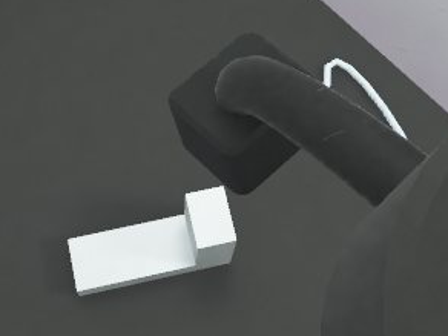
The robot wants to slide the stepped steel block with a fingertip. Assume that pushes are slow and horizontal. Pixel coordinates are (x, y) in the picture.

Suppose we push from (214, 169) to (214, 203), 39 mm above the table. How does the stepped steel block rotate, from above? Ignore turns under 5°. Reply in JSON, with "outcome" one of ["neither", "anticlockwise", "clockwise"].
{"outcome": "clockwise"}

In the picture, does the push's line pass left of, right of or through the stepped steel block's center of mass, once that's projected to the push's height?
Right of it

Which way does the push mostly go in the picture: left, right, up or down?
down
